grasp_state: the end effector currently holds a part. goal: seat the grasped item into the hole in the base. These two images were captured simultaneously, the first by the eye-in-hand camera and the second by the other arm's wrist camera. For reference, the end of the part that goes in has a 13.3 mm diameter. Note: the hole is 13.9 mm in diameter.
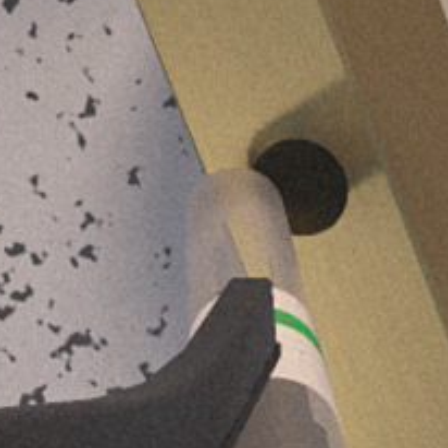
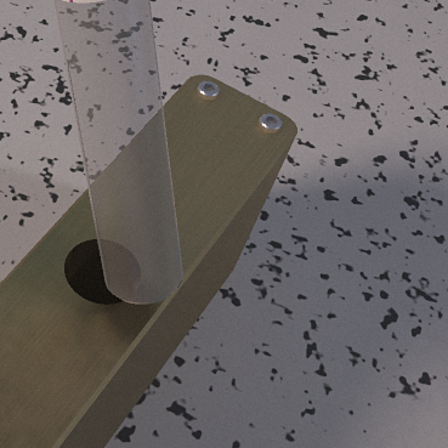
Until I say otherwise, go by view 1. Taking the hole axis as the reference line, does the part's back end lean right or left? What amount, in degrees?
Right, 22.1°

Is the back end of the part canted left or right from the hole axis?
Right

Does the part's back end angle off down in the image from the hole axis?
No

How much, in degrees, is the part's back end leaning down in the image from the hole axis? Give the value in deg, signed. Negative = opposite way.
-3.1

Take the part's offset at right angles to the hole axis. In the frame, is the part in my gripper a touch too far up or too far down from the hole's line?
down

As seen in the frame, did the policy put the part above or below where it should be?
Below
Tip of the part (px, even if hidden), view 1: (233, 214)
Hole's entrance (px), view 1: (299, 187)
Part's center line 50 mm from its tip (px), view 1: (250, 331)
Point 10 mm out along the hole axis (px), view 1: (275, 210)
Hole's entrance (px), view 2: (102, 270)
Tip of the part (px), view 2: (144, 280)
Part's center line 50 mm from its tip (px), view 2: (104, 17)
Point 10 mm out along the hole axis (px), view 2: (110, 239)
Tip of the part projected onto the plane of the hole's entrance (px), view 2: (138, 296)
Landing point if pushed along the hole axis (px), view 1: (247, 202)

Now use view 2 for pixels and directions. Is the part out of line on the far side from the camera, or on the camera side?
On the camera side, 2.8 mm.
